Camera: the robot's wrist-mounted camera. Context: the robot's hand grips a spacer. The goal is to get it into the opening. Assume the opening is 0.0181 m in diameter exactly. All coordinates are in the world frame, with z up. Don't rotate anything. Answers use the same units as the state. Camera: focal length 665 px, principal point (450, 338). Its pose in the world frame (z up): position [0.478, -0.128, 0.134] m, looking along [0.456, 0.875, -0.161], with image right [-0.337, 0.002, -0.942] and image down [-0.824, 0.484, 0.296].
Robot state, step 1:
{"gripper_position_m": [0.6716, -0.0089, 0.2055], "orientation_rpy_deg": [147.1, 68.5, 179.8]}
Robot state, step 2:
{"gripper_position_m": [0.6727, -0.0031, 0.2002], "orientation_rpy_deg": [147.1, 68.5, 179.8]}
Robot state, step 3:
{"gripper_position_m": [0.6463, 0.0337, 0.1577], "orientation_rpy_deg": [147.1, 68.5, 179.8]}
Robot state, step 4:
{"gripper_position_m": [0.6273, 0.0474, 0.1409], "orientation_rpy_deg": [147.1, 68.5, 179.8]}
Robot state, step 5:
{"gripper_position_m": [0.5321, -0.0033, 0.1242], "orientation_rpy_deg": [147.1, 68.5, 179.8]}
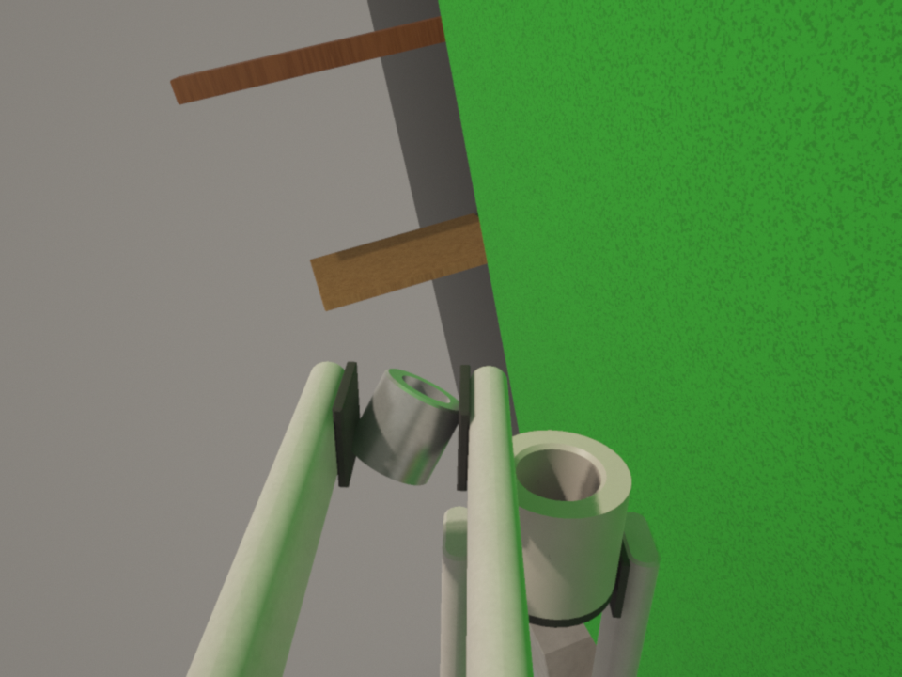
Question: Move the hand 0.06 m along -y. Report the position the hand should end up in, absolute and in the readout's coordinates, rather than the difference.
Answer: [0.5321, -0.0633, 0.1242]
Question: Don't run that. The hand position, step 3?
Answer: [0.6463, 0.0337, 0.1577]
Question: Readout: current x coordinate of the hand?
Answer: 0.5321 m
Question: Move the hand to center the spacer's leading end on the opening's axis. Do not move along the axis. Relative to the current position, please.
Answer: [-0.0070, 0.0045, -0.0352]
